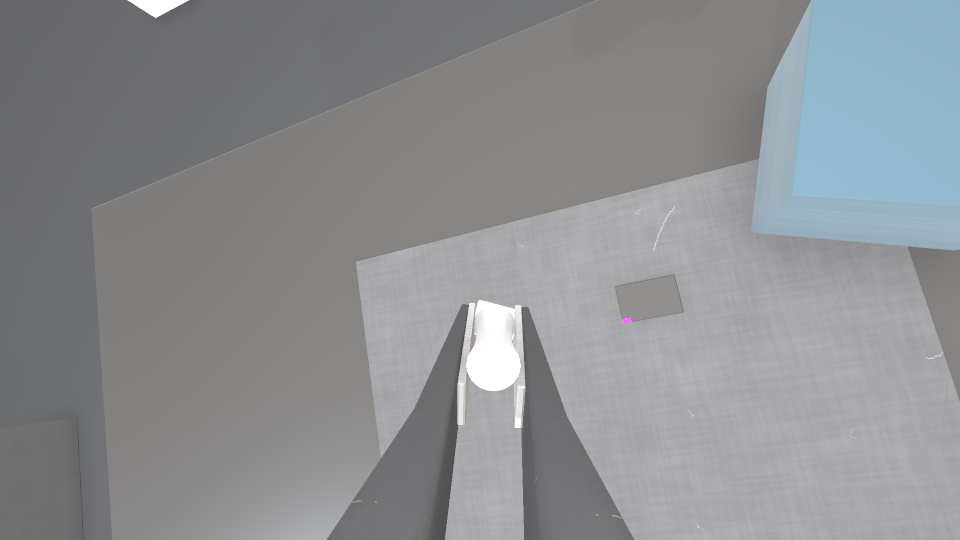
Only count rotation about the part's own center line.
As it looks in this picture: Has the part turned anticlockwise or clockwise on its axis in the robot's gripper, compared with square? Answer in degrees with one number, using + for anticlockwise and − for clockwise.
-12.4
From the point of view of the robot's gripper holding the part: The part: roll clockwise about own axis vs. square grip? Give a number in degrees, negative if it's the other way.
12.4
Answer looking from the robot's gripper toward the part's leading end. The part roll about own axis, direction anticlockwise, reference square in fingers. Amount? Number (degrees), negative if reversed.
-12.4
